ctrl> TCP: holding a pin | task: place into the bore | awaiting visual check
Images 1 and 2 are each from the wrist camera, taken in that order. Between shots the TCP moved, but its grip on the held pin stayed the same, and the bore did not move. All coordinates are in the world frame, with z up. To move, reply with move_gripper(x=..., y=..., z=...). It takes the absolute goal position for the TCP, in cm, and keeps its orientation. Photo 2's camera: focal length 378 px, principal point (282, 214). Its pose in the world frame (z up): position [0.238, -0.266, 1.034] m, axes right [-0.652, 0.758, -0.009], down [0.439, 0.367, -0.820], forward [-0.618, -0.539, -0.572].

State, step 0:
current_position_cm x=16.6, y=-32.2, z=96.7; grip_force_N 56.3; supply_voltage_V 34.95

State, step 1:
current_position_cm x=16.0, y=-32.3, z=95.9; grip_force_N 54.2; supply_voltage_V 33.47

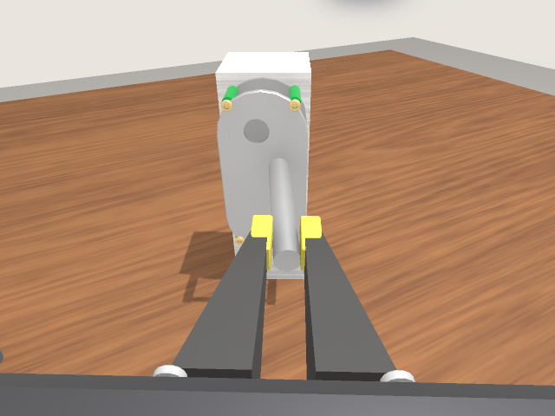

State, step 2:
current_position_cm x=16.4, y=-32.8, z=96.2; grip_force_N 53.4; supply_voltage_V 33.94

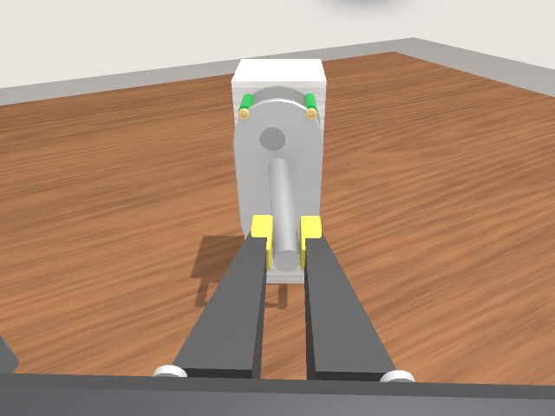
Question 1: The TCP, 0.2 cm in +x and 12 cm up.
move_gripper(x=16.6, y=-32.8, z=108.2)
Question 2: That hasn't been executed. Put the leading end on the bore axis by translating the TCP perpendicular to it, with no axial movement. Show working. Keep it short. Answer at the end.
Now at x=16.4, y=-32.8, z=96.2
Move by x=0.1, y=-0.2, z=1.2
x: 16.4 + 0.1 = 16.5
y: -32.8 - 0.2 = -33.0
z: 96.2 + 1.2 = 97.4
Answer: move_gripper(x=16.5, y=-33.0, z=97.4)
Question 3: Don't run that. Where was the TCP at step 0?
x=16.6, y=-32.2, z=96.7
